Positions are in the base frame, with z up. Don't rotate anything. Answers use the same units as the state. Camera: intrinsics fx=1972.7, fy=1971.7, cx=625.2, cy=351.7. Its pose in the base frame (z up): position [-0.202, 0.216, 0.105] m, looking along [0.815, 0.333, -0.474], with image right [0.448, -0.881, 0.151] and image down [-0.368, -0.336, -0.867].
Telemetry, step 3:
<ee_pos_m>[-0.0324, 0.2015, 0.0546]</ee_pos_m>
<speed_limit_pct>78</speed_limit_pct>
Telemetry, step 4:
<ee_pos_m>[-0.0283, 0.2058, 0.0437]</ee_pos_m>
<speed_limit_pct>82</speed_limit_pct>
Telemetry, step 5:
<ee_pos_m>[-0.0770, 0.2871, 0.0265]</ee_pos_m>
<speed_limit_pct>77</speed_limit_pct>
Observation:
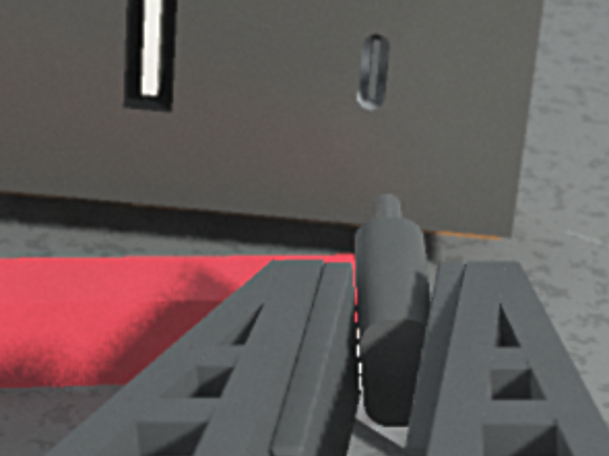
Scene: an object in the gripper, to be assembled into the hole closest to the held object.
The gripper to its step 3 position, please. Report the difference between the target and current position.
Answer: [0.0446, -0.0856, 0.0281]
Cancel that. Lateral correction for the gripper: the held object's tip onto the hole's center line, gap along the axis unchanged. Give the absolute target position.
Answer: [-0.0780, 0.2886, 0.0274]
